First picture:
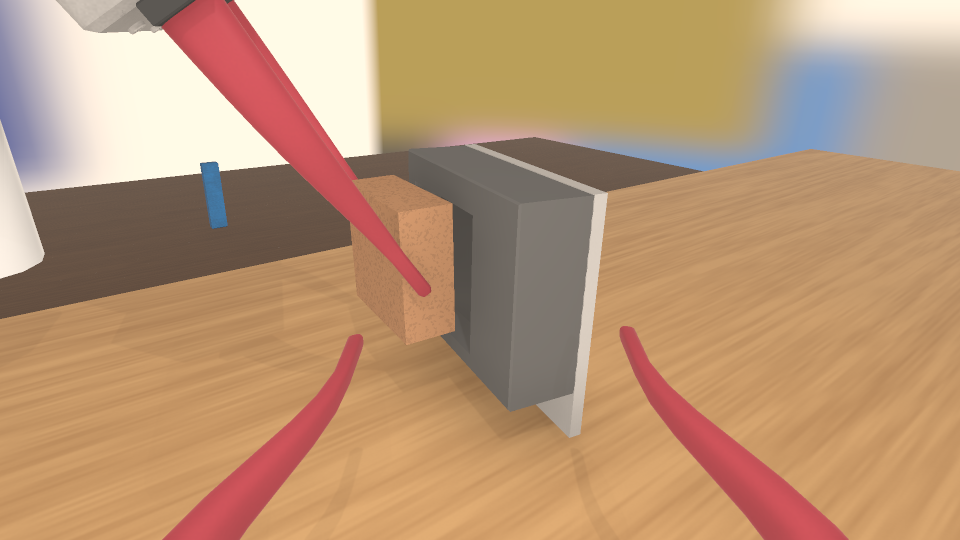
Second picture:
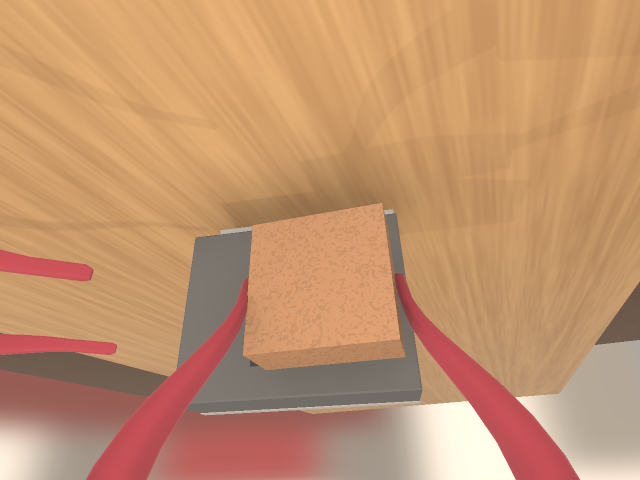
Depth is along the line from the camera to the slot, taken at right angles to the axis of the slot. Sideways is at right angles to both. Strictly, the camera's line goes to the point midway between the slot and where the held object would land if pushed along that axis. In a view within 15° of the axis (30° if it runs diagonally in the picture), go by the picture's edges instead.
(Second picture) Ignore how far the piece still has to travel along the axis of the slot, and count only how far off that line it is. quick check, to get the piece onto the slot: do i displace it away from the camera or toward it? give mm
away from the camera, 6.6 mm

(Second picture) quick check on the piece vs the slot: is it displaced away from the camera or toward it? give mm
toward the camera, 6.6 mm

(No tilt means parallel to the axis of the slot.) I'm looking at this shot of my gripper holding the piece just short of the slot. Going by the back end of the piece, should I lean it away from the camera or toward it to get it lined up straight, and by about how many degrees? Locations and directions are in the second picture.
Toward the camera, 3°

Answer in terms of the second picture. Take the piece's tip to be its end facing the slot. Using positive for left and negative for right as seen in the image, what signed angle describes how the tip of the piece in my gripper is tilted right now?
-4°

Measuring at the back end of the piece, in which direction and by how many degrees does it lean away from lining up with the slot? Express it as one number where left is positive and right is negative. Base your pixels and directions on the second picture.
+4°

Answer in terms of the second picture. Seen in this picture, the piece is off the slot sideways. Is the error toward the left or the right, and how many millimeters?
Toward the right, 3.8 mm
